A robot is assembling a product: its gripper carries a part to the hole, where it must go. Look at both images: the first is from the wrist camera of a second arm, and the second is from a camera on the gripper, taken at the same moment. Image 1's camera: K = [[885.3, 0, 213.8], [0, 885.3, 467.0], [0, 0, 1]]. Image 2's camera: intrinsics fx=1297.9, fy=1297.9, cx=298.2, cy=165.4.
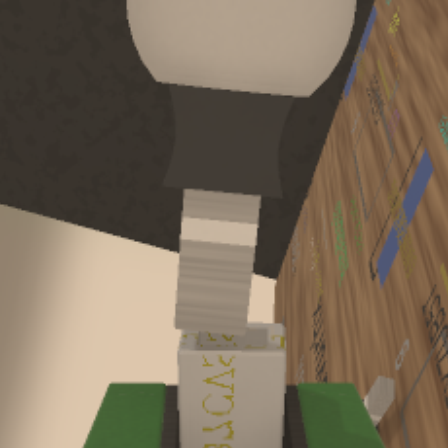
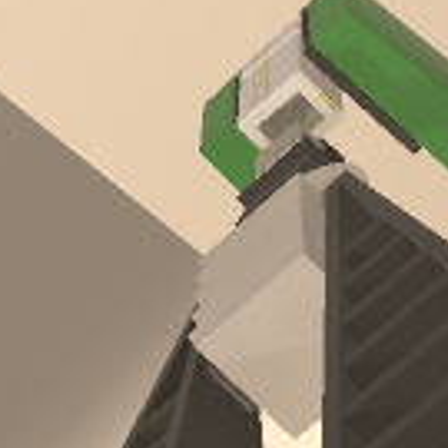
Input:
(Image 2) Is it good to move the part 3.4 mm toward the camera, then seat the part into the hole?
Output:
Not yet. Tilt the part's tail end 7° away from the camera, pivoting on its tip. Then make that move, and slide it straight in.

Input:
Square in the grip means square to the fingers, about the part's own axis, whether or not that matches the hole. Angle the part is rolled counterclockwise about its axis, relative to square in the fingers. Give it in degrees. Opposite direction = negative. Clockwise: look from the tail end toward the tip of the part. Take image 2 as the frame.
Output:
0

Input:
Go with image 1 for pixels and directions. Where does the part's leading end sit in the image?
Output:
(210,326)

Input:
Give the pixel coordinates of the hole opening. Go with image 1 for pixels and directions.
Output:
(232,336)

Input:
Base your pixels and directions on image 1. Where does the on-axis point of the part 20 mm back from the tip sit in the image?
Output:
(228,138)

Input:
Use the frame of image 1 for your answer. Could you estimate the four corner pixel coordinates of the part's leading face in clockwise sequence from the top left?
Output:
(177,316), (245,323), (245,336), (173,329)

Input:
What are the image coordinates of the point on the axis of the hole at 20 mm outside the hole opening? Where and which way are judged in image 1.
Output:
(235,157)

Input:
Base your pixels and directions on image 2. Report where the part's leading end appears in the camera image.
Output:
(289,150)

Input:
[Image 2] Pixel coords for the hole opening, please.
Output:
(290,122)

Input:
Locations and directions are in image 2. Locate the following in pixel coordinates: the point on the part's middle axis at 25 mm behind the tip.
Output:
(292,213)

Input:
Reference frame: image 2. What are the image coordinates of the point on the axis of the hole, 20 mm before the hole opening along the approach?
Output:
(292,185)

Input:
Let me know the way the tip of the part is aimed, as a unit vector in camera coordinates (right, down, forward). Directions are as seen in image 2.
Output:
[-0.02, -0.32, 0.95]

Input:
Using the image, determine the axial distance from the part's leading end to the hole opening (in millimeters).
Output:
2.1 mm

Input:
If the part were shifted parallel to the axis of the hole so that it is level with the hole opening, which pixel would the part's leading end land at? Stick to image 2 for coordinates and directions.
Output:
(289,144)

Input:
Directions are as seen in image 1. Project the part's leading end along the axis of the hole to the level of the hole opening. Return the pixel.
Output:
(210,343)

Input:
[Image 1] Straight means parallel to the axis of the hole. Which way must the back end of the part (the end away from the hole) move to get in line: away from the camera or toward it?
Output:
Toward it

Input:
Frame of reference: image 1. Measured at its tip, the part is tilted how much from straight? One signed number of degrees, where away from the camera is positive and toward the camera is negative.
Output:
-5°

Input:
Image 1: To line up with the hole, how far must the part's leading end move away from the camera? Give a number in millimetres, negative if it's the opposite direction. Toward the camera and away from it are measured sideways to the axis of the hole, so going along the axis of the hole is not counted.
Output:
2.2

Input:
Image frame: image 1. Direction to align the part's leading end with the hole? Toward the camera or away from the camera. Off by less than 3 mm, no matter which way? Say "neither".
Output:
neither
